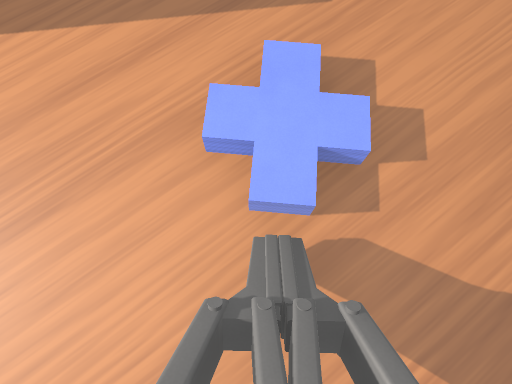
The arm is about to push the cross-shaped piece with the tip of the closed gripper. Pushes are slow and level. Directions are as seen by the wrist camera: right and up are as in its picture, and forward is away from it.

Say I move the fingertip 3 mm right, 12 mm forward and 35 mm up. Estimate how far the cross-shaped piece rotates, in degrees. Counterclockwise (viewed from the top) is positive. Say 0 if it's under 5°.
0
